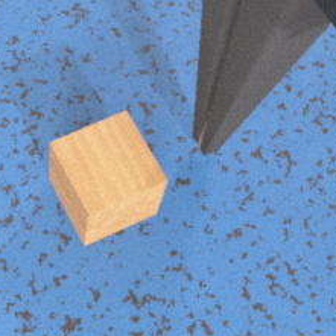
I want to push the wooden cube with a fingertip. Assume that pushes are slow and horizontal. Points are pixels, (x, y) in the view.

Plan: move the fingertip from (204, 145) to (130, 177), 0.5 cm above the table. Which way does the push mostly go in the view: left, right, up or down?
left

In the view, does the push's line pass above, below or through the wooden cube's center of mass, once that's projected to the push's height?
Through it

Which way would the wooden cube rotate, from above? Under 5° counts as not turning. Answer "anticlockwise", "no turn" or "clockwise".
no turn
